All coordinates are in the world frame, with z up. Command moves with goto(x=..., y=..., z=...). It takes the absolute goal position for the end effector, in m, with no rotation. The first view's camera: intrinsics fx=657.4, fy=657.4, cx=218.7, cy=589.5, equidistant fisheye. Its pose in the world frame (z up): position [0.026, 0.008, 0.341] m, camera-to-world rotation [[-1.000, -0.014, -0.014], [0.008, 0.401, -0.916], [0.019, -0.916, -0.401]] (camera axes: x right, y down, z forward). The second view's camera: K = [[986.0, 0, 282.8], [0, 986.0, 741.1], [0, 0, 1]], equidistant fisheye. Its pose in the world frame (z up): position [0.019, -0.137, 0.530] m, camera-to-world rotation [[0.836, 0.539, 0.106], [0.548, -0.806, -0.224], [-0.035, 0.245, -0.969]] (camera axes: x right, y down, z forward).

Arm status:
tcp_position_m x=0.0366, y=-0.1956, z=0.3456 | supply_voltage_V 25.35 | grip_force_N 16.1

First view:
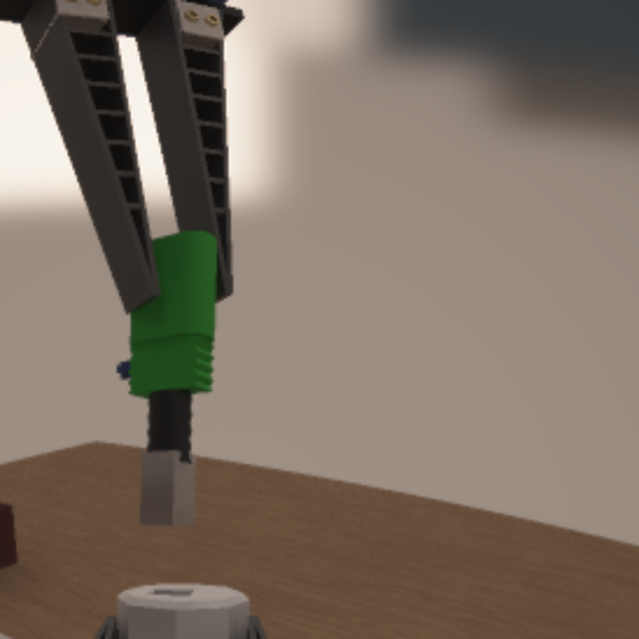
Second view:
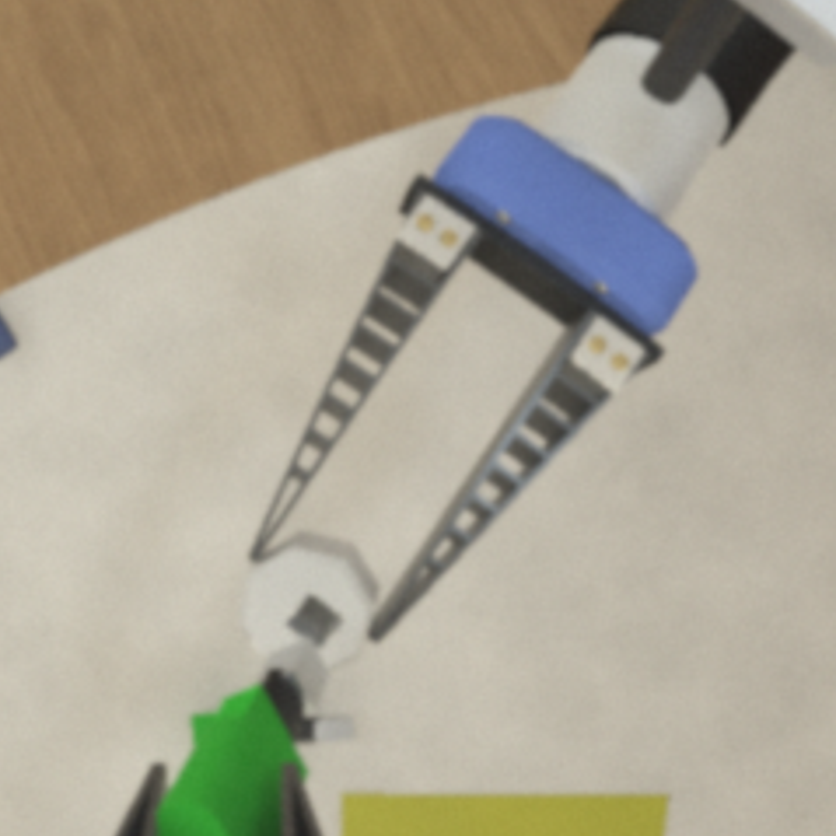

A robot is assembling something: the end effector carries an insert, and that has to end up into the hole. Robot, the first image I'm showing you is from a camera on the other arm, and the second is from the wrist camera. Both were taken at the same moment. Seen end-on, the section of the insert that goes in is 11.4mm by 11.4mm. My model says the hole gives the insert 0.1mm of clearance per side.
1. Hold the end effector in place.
goto(x=0.0366, y=-0.1956, z=0.3456)
